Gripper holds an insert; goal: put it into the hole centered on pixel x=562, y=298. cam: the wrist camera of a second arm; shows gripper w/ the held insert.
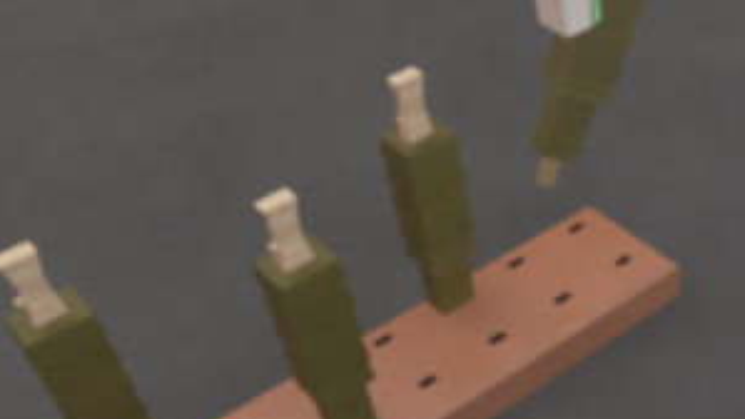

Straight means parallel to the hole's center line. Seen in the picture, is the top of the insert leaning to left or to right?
right
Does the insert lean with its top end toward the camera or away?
away
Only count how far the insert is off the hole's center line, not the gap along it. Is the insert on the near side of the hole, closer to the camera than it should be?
No
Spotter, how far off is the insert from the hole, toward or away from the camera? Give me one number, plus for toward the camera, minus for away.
-16.7 mm
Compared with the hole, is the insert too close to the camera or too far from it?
Too far
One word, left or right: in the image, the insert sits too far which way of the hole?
left
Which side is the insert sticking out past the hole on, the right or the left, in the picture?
left
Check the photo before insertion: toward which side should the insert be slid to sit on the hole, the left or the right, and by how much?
The right, 1.5 mm
